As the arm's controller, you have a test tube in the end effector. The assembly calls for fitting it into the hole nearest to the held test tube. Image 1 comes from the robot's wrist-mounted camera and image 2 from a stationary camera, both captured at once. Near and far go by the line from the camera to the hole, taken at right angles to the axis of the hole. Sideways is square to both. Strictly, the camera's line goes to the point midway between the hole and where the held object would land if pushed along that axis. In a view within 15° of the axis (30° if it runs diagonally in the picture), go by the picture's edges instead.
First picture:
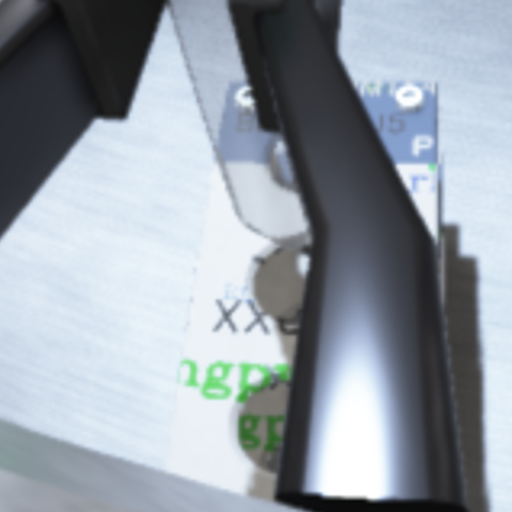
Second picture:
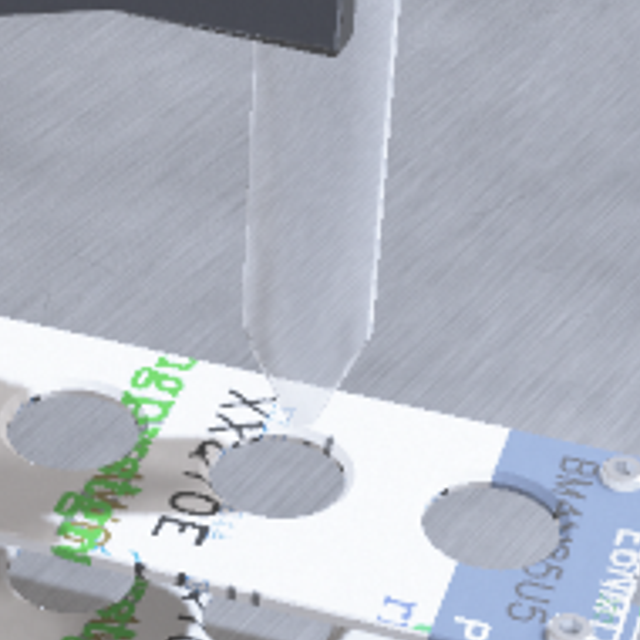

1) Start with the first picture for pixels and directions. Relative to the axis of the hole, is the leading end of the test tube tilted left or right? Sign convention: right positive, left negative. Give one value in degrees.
0
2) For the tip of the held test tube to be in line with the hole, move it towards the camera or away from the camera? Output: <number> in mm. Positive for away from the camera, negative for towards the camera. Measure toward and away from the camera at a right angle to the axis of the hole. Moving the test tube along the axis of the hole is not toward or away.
-2.4
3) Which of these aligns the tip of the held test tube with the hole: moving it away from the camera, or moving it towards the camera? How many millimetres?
2.4 mm towards
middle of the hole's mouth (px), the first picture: (300, 280)
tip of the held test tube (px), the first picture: (293, 241)
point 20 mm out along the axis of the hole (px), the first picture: (281, 221)
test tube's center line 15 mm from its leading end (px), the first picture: (280, 194)
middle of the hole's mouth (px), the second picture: (277, 469)
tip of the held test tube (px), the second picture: (301, 417)
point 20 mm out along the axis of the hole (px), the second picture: (286, 344)
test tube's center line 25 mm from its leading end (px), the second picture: (311, 253)
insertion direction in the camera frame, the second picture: [0.00, 0.77, 0.64]
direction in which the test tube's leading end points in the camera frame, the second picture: [0.01, 0.76, 0.65]
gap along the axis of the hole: 9.4 mm
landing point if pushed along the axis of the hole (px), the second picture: (296, 474)
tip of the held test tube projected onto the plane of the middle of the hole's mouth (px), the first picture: (302, 268)
